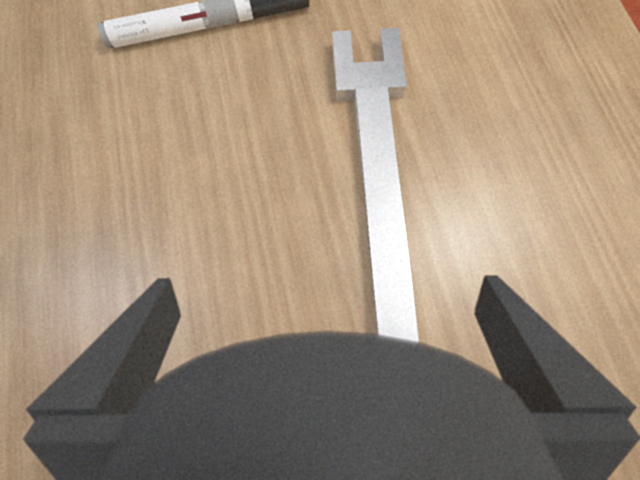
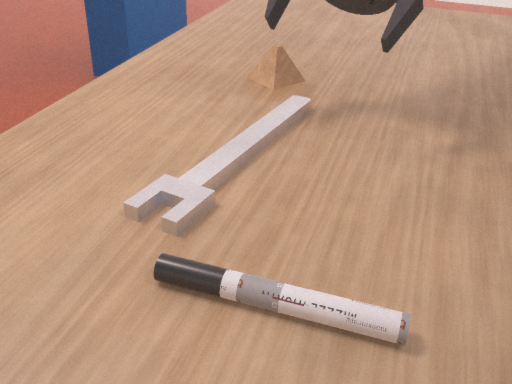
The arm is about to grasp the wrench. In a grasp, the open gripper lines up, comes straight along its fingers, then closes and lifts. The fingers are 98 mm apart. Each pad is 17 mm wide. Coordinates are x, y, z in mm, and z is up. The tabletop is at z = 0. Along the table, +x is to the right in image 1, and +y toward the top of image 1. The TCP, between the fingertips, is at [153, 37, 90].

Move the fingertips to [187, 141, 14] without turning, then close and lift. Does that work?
Yes.

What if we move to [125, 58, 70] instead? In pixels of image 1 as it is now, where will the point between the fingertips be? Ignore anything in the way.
[254, 247]

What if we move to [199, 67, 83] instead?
[451, 213]

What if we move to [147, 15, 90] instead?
[308, 363]

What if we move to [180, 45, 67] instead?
[396, 281]
